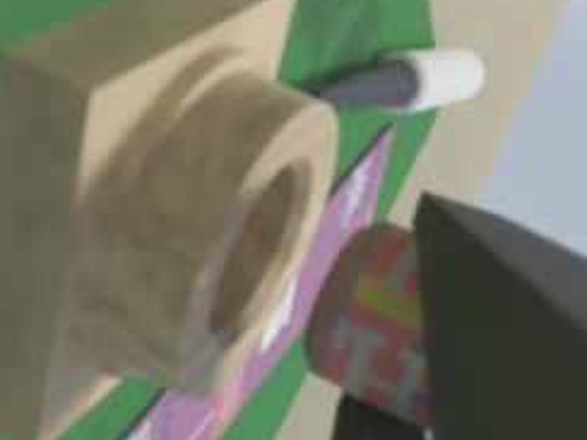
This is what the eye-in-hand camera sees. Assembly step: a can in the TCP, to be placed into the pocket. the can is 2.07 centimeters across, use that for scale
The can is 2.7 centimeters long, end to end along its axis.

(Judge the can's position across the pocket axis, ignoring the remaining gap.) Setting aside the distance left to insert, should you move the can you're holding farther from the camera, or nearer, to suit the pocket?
Nearer
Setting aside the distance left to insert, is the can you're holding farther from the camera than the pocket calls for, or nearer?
Farther
